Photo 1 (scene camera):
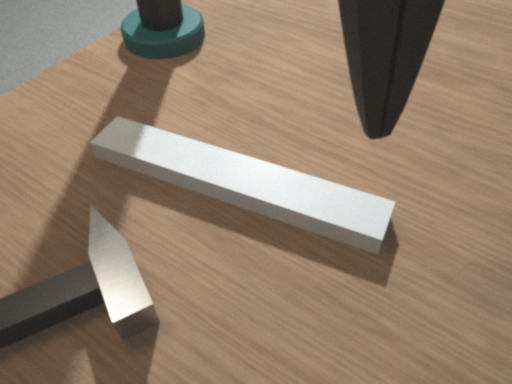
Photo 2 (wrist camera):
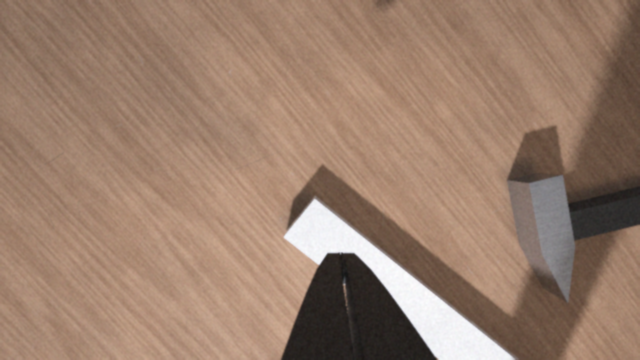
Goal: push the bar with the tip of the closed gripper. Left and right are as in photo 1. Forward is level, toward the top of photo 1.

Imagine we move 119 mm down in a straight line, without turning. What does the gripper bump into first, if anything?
The bar
